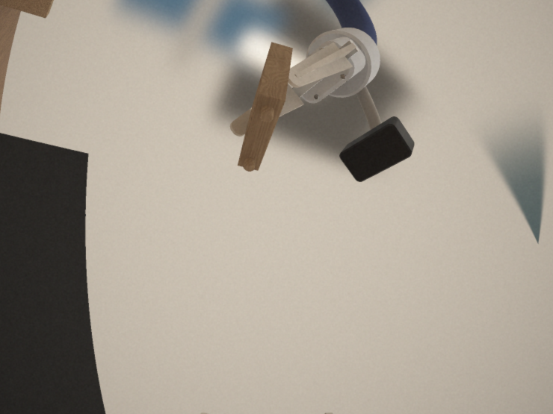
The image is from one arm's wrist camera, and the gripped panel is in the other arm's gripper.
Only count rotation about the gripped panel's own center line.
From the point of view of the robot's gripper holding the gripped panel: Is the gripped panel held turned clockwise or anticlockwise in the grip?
Clockwise

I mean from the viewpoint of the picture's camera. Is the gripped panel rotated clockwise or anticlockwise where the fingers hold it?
Anticlockwise
